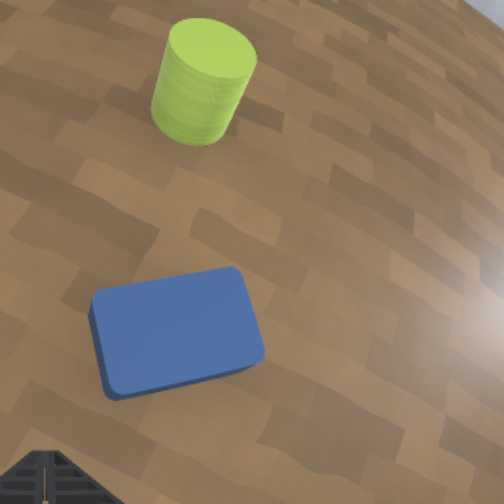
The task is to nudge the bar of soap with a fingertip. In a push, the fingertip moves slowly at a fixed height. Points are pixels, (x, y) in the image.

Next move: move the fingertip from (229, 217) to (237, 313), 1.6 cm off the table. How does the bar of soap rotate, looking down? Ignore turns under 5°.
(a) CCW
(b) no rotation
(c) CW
c
